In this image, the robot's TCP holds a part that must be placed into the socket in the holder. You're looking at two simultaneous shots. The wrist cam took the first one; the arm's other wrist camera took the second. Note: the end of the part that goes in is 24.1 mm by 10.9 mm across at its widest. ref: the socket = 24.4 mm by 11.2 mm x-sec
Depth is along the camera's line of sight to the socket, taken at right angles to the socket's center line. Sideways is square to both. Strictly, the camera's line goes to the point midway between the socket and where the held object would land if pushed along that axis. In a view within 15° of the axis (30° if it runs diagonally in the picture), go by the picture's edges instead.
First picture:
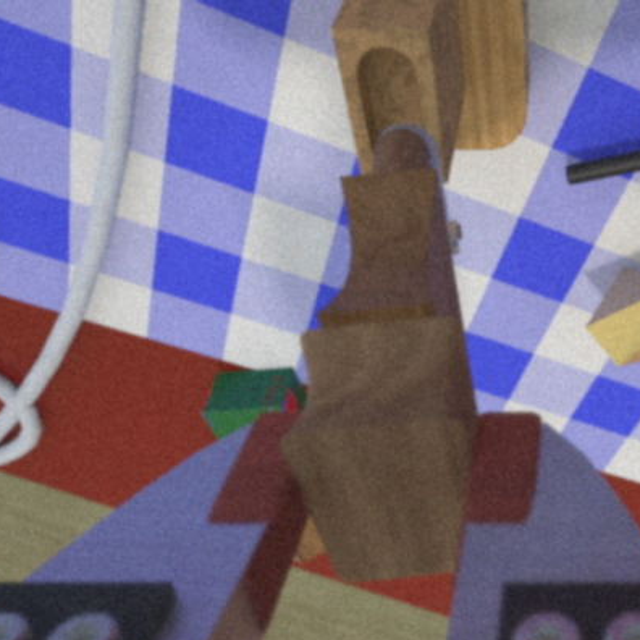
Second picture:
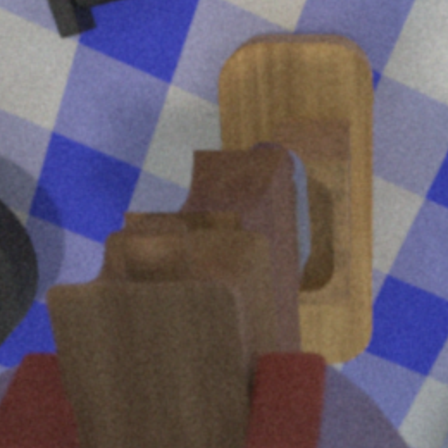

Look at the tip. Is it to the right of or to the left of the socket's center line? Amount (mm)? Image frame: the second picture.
6 mm left
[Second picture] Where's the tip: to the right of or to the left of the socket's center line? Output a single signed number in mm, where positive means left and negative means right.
6
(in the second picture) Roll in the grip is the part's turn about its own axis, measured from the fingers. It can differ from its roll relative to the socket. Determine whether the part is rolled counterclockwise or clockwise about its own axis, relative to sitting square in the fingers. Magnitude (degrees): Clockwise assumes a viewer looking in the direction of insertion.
2° counterclockwise
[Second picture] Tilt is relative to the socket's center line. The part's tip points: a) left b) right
b
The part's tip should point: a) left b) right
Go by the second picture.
a
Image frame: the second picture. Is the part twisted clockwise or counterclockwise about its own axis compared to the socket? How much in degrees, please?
2° counterclockwise
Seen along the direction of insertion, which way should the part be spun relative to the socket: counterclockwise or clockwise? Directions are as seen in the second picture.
It should be spun clockwise.
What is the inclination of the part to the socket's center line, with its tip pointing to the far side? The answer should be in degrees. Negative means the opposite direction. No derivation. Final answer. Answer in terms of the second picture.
-2
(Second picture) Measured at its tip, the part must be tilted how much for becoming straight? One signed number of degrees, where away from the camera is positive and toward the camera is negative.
+2°
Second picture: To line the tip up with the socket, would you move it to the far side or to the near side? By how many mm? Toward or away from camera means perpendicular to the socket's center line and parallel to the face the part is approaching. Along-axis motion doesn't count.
7 mm to the far side
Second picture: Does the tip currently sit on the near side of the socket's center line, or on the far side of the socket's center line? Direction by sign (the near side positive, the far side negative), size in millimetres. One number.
7
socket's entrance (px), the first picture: (393, 112)
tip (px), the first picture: (414, 181)
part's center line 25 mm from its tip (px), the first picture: (409, 259)
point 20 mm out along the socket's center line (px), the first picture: (376, 168)
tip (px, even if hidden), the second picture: (280, 209)
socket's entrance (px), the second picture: (306, 236)
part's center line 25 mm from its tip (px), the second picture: (253, 253)
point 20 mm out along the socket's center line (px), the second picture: (300, 270)
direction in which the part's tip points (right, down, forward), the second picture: [0.10, -0.46, 0.88]
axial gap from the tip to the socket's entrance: 10 mm
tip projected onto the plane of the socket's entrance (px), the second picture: (284, 195)
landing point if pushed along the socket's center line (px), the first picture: (420, 154)
